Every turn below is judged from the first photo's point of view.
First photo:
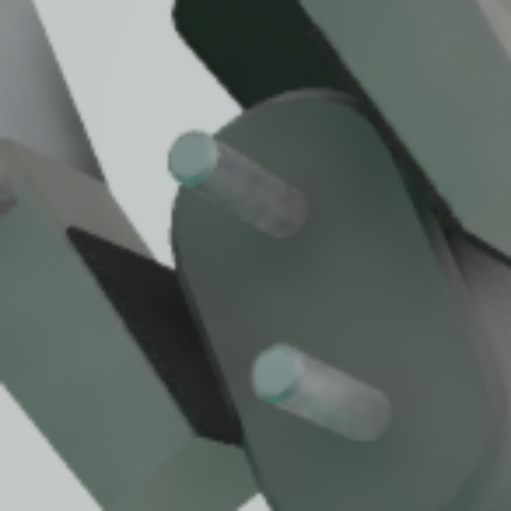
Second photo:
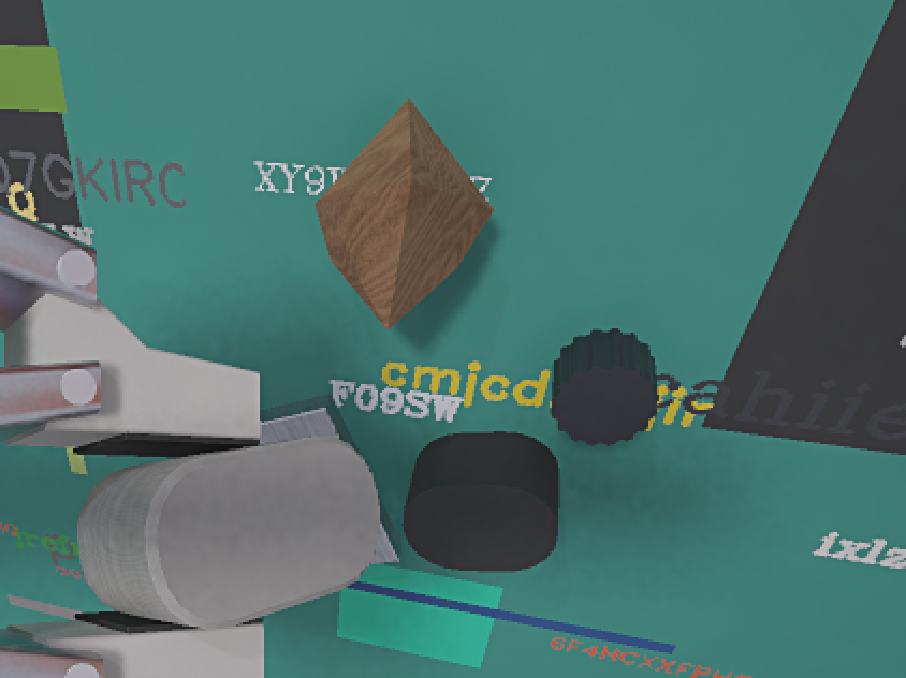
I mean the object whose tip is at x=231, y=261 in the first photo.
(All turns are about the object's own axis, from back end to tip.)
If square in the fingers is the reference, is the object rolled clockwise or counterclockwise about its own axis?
clockwise
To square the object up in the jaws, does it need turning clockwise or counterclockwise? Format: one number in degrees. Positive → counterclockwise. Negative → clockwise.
11
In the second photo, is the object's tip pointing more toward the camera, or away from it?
away
